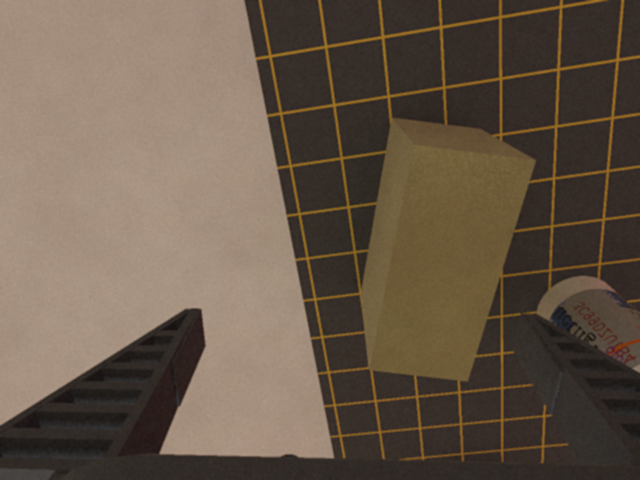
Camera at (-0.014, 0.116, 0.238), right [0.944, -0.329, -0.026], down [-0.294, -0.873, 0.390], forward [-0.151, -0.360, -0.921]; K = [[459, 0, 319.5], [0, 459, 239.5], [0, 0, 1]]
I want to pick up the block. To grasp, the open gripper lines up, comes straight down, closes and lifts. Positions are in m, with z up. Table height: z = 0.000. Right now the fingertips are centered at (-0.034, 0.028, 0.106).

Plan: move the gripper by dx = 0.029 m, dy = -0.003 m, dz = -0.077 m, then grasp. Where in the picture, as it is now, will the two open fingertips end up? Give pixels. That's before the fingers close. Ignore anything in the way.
(301, 227) and (519, 229)

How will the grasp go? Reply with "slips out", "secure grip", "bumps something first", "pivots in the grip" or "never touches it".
secure grip

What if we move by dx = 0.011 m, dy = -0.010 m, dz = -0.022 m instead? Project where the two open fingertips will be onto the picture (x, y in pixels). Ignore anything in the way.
(255, 309) and (529, 314)

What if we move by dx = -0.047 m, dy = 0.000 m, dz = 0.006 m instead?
(76, 373) and (383, 379)

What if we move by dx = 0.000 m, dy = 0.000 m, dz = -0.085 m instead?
(246, 234) and (455, 236)

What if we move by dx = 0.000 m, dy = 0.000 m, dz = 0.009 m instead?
(196, 343) and (526, 348)

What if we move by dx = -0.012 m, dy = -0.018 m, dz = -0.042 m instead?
(221, 313) and (461, 317)

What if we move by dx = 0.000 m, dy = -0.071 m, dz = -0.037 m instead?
(287, 403) and (513, 408)

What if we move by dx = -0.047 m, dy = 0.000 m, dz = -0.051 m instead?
(140, 291) and (370, 294)

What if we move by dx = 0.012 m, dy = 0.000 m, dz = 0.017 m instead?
(224, 348) and (576, 354)
